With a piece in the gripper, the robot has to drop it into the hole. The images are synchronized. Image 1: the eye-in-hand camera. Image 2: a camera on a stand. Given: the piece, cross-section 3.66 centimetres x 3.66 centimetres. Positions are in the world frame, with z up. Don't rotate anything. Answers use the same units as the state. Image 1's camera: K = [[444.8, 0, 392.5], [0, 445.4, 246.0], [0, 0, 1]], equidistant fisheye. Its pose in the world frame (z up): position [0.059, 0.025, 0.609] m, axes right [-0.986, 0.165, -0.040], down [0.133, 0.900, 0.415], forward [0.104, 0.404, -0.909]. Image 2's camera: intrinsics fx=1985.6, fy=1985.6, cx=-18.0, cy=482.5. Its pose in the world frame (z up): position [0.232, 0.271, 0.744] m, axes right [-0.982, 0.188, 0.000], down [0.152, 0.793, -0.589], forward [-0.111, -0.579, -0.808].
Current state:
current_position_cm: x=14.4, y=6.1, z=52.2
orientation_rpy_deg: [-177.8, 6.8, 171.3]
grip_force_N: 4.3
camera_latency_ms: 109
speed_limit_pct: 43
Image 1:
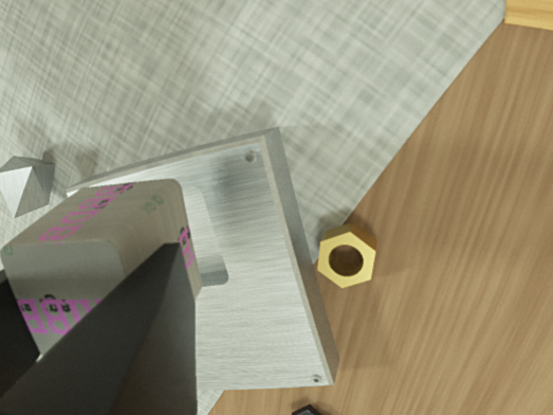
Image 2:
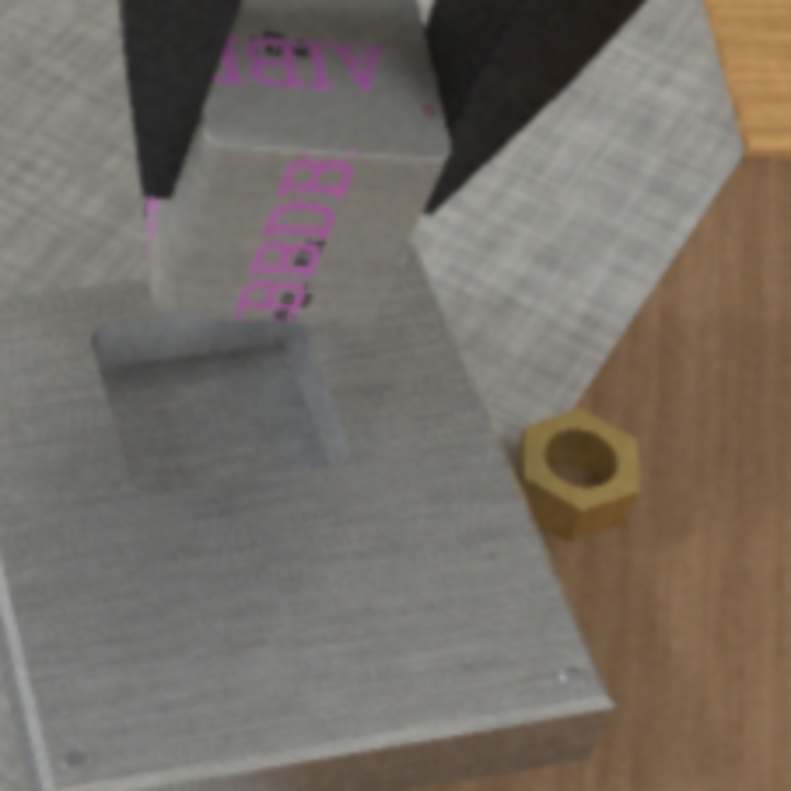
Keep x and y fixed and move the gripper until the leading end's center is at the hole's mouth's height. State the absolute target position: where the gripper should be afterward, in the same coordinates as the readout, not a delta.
x=14.4, y=6.1, z=49.6
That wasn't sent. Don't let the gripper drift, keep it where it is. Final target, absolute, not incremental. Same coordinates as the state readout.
x=14.4, y=6.1, z=52.2
